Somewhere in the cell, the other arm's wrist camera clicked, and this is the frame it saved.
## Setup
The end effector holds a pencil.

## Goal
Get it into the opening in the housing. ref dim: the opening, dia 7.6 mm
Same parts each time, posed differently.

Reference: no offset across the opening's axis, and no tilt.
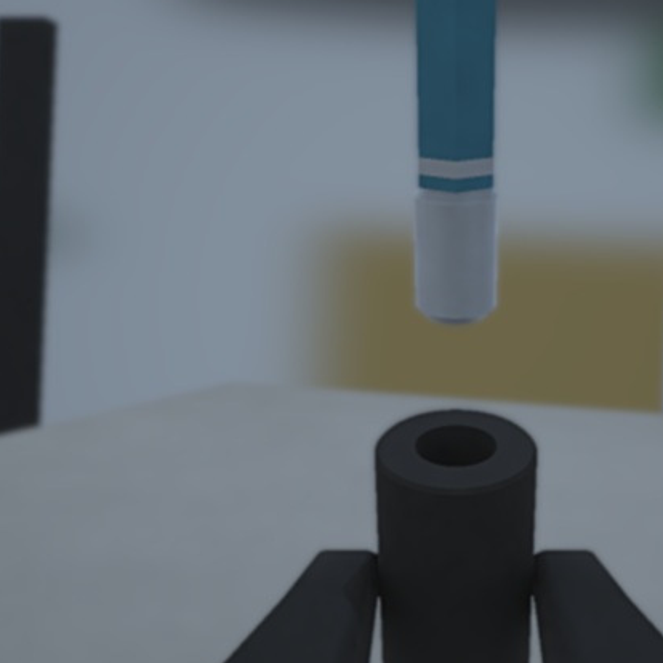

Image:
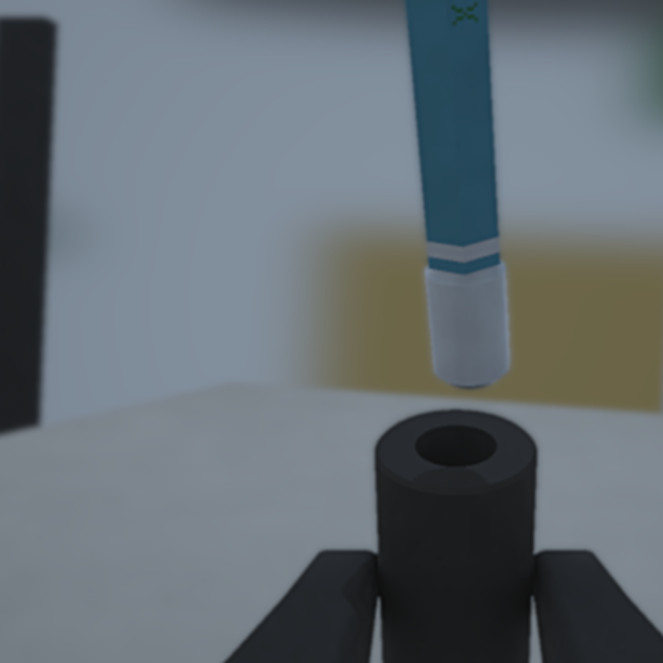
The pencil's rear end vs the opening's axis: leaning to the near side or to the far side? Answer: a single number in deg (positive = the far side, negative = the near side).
-5
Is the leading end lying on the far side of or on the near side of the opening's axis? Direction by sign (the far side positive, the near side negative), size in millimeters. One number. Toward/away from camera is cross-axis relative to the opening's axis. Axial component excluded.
1.5
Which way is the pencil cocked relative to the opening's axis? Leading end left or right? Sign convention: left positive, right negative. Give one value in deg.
-4
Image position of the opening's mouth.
(455, 445)
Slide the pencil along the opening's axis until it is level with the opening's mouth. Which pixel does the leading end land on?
(471, 437)

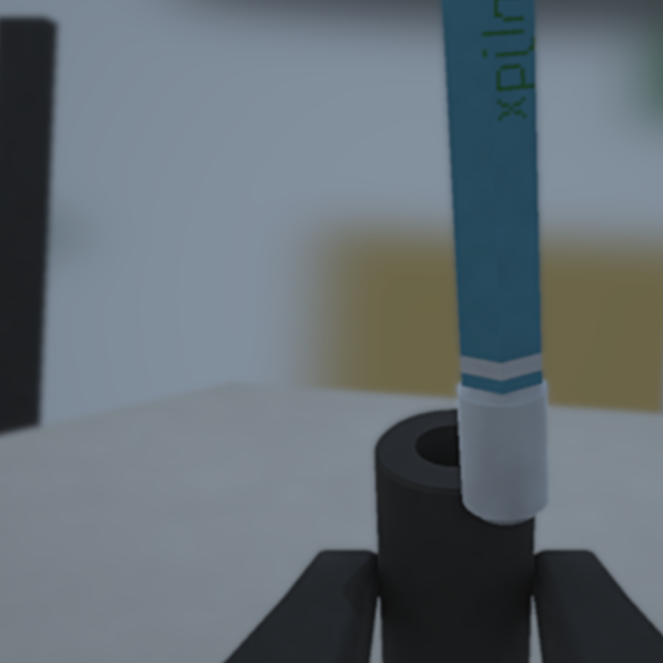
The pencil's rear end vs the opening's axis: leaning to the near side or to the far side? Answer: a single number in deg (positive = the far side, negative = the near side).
2
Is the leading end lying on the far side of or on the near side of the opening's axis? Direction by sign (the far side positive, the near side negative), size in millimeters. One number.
-10.2
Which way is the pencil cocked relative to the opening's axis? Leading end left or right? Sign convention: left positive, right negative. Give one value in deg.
-3
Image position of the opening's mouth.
(455, 445)
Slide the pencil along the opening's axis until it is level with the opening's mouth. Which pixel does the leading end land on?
(506, 510)

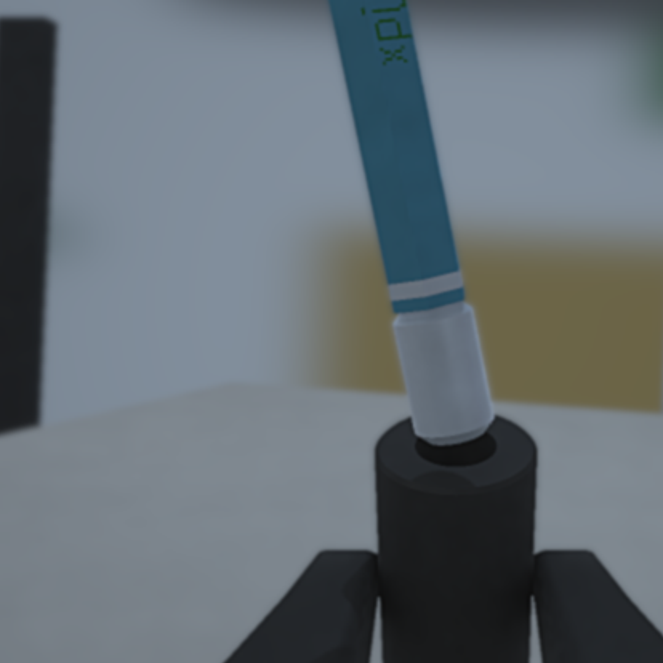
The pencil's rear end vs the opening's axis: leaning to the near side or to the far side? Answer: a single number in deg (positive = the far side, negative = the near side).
13
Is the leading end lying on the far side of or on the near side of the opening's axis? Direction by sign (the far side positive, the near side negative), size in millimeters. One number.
-4.1
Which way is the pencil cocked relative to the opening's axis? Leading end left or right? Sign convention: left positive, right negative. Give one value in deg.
-11
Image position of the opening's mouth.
(455, 445)
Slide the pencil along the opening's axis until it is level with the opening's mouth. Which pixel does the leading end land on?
(456, 468)

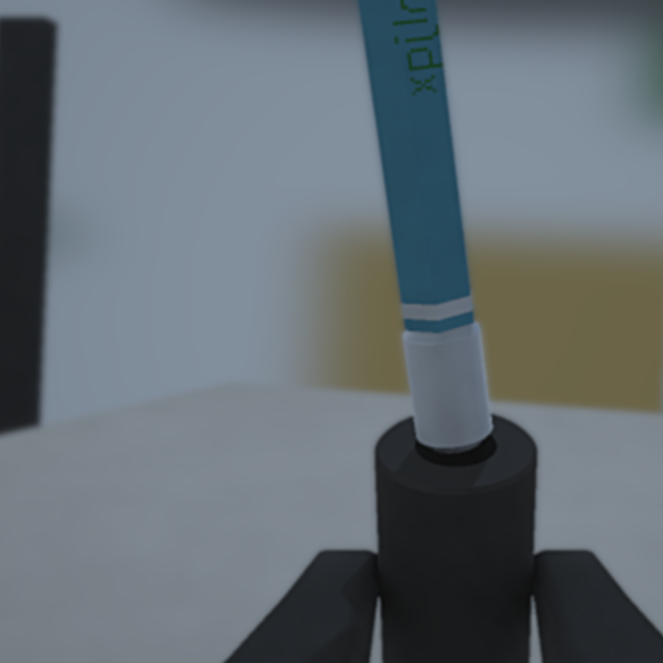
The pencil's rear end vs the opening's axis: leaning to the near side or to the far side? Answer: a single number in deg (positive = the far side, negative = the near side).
5
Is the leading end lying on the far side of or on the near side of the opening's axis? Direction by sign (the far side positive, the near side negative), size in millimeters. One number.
0.0
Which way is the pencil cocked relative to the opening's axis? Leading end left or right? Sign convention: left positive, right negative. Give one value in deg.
-7
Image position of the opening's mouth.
(455, 445)
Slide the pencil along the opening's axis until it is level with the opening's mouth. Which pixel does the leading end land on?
(455, 445)
